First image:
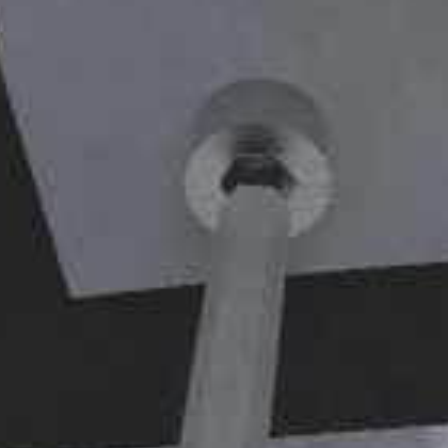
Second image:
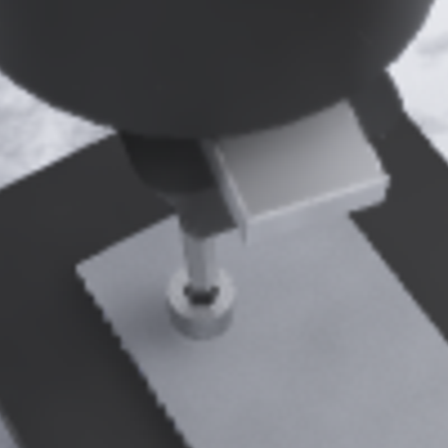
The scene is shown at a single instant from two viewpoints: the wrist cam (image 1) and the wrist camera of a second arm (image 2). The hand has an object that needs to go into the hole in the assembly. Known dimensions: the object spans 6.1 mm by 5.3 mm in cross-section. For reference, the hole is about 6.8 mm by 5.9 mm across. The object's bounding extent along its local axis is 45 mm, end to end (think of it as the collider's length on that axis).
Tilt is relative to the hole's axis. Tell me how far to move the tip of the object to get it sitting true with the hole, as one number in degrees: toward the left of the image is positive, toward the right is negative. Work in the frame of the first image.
4°
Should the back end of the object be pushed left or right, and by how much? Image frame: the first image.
Right, 4°
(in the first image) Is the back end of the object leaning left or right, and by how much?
Left, 4°
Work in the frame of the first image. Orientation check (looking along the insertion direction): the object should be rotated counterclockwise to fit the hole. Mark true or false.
True
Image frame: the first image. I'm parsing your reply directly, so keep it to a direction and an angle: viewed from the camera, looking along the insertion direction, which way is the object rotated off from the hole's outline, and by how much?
clockwise 11°
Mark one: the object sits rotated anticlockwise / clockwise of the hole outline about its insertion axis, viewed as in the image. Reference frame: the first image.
clockwise
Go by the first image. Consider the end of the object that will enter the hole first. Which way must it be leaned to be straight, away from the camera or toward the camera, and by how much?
Away from the camera, 3°
